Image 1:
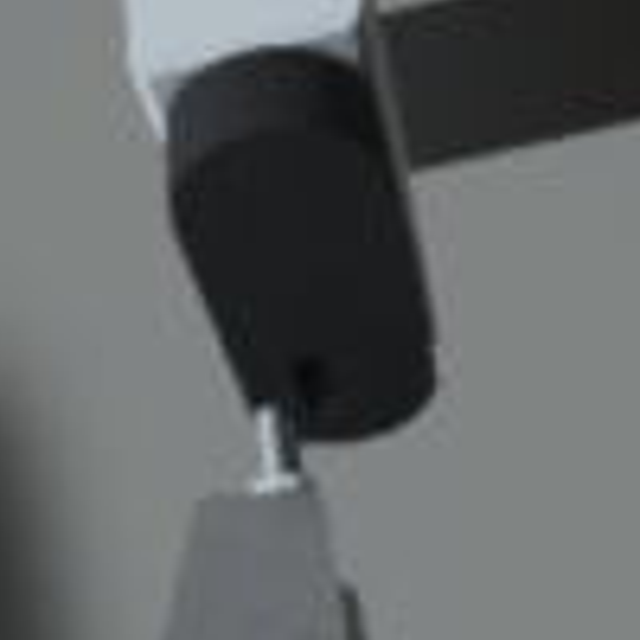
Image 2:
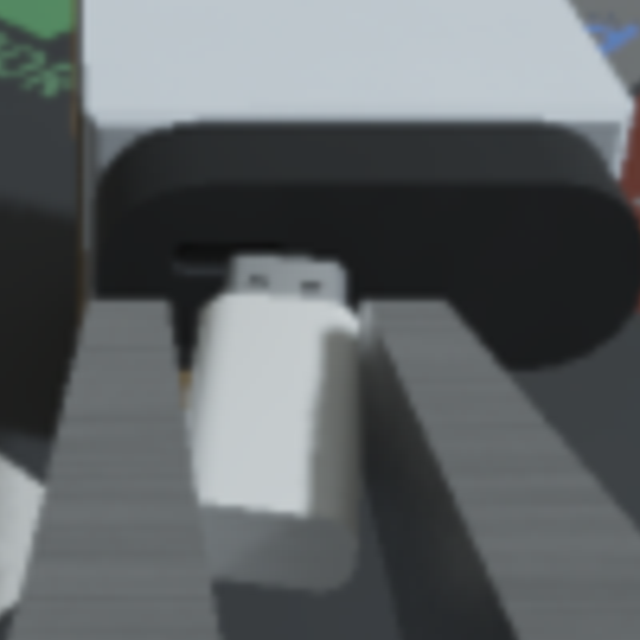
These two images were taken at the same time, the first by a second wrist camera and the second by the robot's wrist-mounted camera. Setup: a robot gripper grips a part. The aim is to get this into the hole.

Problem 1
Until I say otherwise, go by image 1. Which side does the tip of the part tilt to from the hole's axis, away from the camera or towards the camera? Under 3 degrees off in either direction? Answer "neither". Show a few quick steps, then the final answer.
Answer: If it were straight, the part would be seen about 54° from end-on
It's seen about 64° from end-on
Its rear end leans 64 - 54 = 10° away from the camera, so its tip points towards the camera
=> Towards
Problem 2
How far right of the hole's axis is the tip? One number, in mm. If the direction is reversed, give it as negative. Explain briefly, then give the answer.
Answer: Tip at (278, 426), hole at (314, 386)
Gap along the axis ≈ 6.1 mm
Pushed straight in, it lands at (272, 372)
Its miss has a component of 40.0 px left
Scale that way ≈ 11.05 px/mm
Offset = 40.0 / 11.05 = 3.6 mm
=> -3.6
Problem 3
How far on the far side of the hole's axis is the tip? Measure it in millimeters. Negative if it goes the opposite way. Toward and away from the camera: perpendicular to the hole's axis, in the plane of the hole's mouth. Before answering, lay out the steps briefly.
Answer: Image 1: tip at (278, 426), hole at (314, 386)
Image 2: tip at (285, 270), hole at (228, 258)
Let g be the gap along the axis, d the offset away from image 1's camera, and s the offset to the right in image 1
s ≈ -3.6 mm
In image 1 it looks 3.1 mm out along the axis: 0.8 g + 0.61 d + 0.01 s = 3.1
In image 2 it looks 3.8 mm across the axis (right is positive): -0.95 d - 0.32 s = 3.8
Solving: g = 6.0 mm, d = -2.8 mm
=> -2.8
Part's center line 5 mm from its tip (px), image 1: (285, 478)
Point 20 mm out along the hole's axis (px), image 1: (338, 574)
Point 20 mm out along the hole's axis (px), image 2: (257, 438)
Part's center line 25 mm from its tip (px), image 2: (265, 522)
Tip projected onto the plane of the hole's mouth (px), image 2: (275, 222)
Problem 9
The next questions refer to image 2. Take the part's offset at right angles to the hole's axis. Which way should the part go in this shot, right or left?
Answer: It should go left.
